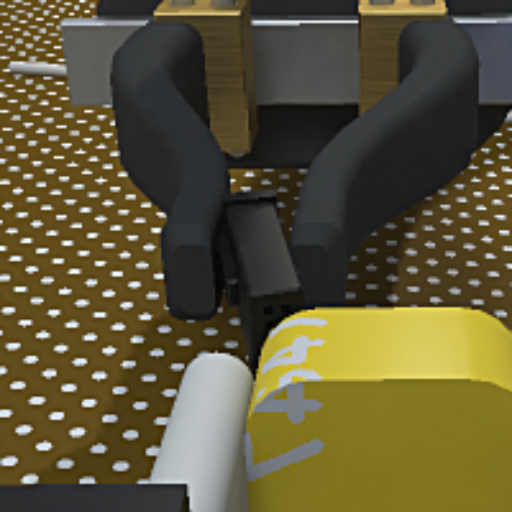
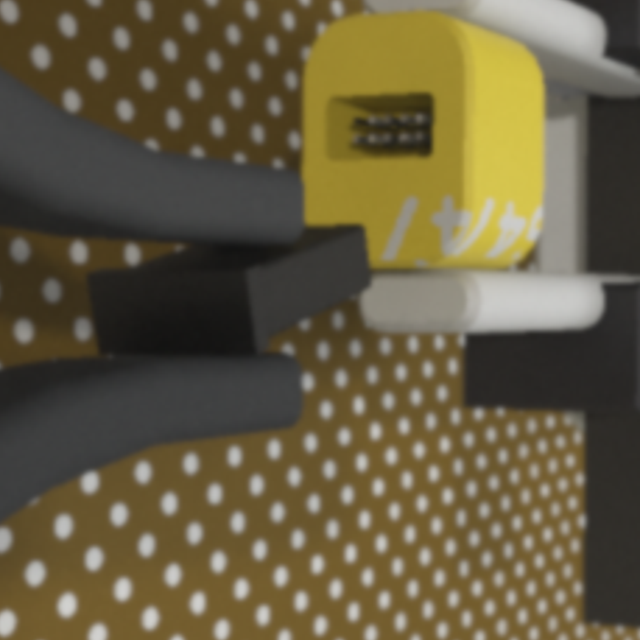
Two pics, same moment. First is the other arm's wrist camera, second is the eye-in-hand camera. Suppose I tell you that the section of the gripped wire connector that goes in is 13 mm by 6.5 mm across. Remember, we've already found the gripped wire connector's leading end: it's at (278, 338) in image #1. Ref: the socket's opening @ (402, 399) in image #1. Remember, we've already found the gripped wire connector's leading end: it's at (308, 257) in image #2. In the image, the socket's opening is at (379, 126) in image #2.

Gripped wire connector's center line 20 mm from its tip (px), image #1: (254, 252)
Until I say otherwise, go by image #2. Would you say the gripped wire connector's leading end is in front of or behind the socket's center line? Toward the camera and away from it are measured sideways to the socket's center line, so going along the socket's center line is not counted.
In front
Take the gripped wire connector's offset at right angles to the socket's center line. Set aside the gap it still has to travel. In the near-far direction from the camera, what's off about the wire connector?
It's too near the camera.
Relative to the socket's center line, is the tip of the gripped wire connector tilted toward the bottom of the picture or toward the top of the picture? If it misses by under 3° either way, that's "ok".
Up
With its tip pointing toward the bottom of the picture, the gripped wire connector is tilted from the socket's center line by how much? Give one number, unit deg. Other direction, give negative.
-12
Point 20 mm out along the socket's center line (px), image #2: (254, 101)
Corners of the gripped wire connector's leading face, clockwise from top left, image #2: (243, 225), (366, 223), (374, 288), (252, 290)
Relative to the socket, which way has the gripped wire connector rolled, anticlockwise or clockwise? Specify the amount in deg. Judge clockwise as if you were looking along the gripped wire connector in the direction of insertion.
0°
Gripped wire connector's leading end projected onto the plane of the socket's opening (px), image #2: (385, 261)
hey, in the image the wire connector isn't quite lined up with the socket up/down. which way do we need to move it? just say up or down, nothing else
up
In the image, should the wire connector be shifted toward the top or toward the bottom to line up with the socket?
Toward the top
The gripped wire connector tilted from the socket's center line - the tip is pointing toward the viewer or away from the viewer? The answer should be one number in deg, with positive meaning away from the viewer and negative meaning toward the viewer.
10
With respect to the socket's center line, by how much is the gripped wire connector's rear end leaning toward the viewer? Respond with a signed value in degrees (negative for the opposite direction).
10
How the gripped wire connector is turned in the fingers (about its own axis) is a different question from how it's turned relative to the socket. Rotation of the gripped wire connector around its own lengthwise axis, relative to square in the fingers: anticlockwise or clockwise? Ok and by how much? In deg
Anticlockwise, 1°
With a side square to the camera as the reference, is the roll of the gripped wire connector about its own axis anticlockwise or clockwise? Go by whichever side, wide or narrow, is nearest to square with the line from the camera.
Clockwise
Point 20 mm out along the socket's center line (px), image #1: (400, 318)
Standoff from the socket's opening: 13.0 mm
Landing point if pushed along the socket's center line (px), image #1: (268, 392)
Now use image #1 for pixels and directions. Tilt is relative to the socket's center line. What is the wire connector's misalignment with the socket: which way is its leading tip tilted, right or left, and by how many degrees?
Right, 14 degrees
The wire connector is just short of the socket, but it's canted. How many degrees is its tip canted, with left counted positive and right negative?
-14°
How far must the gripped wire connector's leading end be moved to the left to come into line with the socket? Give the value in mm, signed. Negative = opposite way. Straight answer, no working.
-14.4
